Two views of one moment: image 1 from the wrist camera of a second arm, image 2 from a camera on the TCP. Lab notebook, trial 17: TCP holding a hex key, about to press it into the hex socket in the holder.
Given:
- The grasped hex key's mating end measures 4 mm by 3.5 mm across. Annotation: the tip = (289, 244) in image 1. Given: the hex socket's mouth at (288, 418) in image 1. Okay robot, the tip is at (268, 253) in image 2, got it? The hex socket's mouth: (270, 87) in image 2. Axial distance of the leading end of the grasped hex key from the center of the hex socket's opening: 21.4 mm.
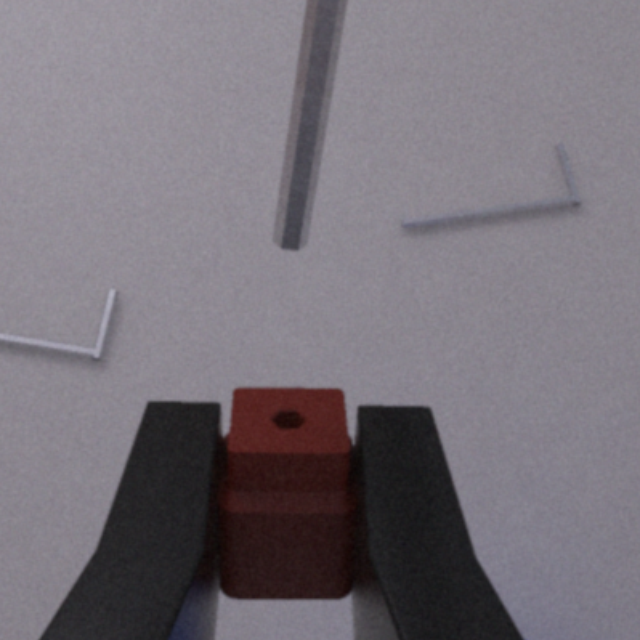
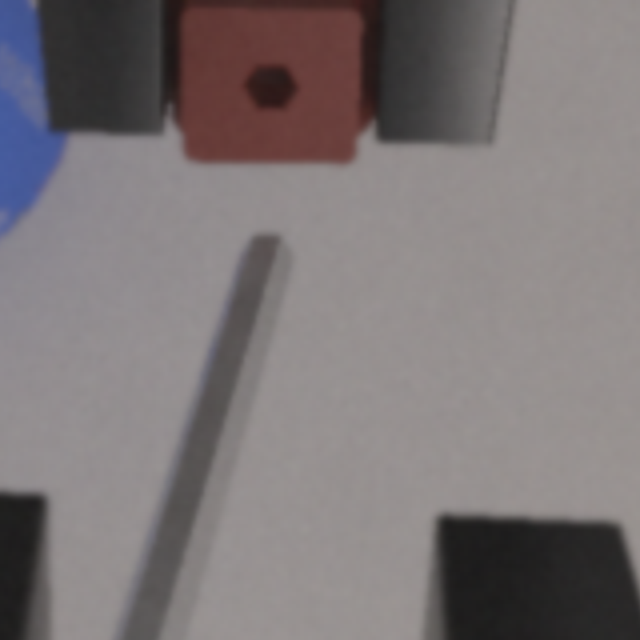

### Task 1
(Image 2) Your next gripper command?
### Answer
Swing the hex key's rear end 7.2° right, pivoting on its tip. Shift the hex key 3.6 mm towards the camera. Then slide it straight in.
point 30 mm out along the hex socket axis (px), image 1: (293, 184)
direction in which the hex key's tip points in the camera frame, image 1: [-0.14, 0.85, 0.50]
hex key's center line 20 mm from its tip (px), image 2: (223, 397)
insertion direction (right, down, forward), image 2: [0.06, -0.46, 0.88]
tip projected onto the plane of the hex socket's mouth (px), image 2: (273, 128)
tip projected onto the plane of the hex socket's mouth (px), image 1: (286, 401)
